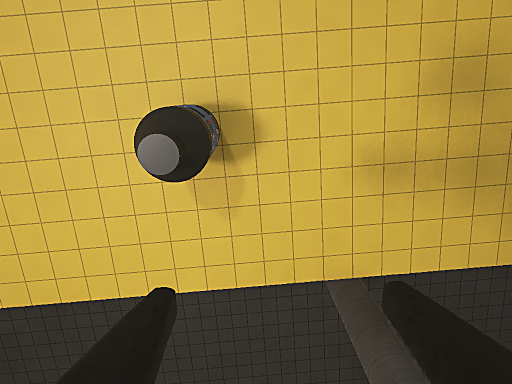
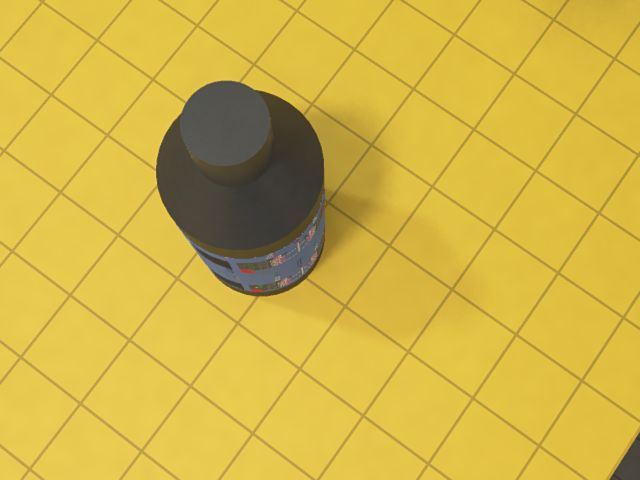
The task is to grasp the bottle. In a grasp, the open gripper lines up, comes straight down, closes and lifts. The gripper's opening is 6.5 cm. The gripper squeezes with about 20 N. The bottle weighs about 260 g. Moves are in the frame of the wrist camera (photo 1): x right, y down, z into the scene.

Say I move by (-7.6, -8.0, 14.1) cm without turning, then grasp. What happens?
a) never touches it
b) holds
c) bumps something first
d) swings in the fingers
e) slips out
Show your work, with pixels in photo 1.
Open fingertips: (115, 127) and (206, 126)
Their height above the table: 13.4 cm
Way in: clear.
The fingers overlap it by 2.2 cm from their tips.
They meet a corner or a slope.
That's too steep for friction to hold.
Answer: e

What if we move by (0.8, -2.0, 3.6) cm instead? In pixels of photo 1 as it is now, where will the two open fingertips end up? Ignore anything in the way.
(215, 226) and (370, 223)

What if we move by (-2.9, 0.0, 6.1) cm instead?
(145, 262) and (278, 259)
